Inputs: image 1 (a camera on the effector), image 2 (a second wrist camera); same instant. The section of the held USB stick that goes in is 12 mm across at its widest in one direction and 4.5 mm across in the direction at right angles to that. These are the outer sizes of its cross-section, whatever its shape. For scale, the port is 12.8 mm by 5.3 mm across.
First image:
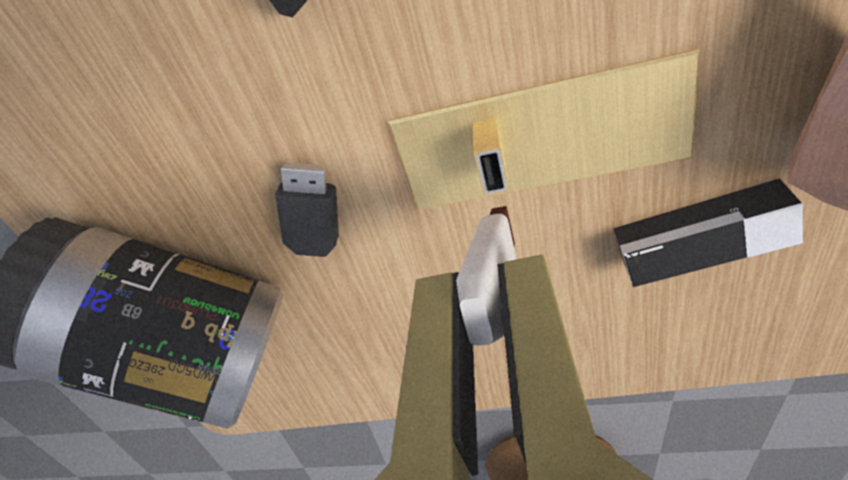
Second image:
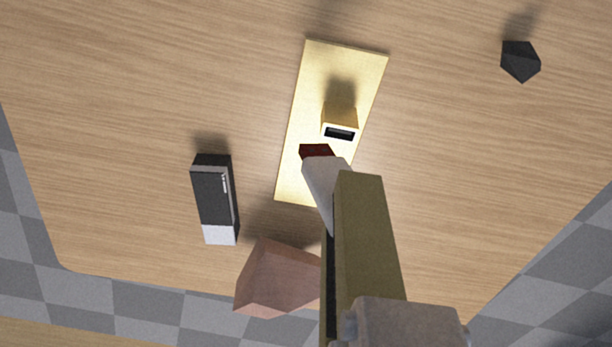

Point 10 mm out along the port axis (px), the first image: (494, 191)
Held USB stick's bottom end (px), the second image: (312, 147)
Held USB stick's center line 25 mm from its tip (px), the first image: (492, 265)
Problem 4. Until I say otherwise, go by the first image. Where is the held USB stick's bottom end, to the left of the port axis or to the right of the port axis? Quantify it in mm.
1.4 mm right
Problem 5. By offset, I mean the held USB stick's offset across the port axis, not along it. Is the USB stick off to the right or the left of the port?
It's off to the right.
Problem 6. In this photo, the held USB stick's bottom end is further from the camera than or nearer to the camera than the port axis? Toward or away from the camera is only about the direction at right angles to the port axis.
Further
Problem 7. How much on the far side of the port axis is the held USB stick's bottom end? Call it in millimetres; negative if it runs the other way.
10.7
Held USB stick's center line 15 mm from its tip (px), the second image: (325, 169)
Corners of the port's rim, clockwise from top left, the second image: (325, 125), (356, 131), (352, 142), (323, 136)
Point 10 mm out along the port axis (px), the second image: (340, 148)
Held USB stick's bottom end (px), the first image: (503, 226)
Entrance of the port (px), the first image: (492, 172)
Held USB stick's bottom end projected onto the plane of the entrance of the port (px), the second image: (313, 130)
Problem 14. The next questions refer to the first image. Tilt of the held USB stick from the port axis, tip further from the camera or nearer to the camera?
Further
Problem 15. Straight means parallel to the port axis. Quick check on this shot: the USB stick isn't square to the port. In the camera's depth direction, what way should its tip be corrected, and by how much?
Toward the camera, 17°
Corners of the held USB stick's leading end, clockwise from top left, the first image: (491, 207), (506, 205), (515, 243), (499, 245)
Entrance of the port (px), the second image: (339, 134)
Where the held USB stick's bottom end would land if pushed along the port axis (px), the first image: (500, 201)
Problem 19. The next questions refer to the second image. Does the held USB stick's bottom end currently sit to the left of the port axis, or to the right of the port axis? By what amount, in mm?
10.6 mm left
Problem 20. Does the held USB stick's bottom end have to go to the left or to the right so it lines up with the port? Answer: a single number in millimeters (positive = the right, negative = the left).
10.6
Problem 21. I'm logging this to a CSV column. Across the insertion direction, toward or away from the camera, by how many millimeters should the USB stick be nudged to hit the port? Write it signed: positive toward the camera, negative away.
-1.9
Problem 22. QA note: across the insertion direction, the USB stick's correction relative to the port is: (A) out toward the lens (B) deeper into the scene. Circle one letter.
B
